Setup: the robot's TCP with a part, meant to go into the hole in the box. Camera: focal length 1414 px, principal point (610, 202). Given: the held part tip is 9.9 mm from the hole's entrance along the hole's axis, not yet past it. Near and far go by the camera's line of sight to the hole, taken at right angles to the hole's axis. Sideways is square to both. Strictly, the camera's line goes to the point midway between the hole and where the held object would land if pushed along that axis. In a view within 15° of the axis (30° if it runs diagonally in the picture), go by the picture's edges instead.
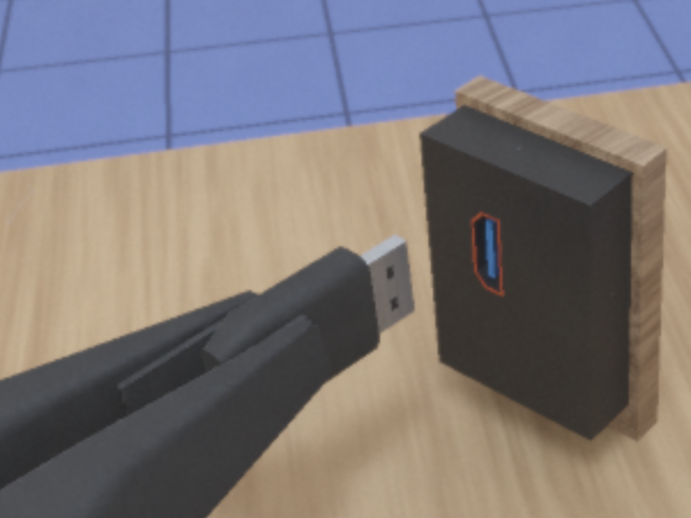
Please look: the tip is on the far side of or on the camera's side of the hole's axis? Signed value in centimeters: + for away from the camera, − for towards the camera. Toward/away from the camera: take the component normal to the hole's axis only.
+0.79
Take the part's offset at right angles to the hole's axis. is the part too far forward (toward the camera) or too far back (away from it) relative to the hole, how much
too far back, 7.9 mm
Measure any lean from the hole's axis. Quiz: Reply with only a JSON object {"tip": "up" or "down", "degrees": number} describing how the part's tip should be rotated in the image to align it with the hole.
{"tip": "up", "degrees": 3}
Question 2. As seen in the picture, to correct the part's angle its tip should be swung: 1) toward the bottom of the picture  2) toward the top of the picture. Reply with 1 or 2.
2
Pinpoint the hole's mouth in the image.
(487, 252)
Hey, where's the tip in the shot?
(402, 270)
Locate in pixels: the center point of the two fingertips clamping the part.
(294, 330)
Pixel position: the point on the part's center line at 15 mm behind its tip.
(331, 315)
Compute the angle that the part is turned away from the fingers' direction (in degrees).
3 deg
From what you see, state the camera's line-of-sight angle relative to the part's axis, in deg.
60 deg
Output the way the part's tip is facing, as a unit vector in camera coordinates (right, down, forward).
[0.64, -0.44, 0.63]
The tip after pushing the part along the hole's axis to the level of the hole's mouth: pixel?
(443, 240)
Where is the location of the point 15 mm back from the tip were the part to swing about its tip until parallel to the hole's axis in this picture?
(336, 318)
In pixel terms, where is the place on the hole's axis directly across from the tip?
(446, 283)
